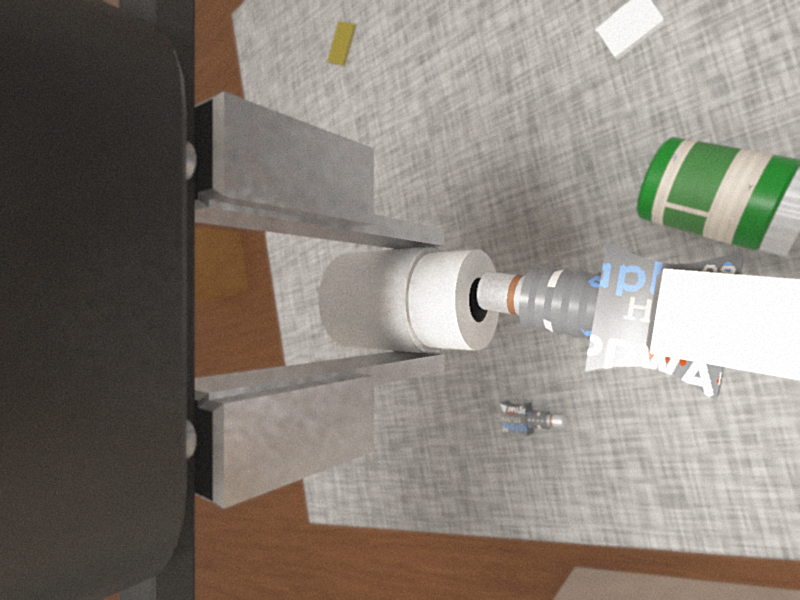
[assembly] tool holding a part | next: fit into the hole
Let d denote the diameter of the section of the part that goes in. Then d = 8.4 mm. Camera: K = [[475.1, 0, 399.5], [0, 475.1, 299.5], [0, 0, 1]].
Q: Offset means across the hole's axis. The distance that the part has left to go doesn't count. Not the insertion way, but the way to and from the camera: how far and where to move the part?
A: 1.8 mm farther from the camera
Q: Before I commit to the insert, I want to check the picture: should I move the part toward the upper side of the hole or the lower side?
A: Move it toward the lower side in the picture.
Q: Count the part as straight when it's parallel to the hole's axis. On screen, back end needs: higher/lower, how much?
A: Higher, 8°
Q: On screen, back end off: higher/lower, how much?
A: Lower, 8°
